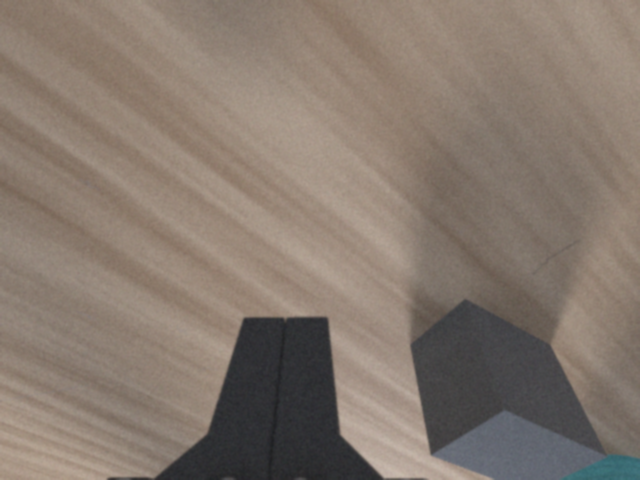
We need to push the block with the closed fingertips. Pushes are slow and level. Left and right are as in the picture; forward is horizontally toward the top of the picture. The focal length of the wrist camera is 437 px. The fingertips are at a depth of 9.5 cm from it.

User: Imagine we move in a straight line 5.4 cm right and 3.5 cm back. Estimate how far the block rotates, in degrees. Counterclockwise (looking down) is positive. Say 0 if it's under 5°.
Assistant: 0
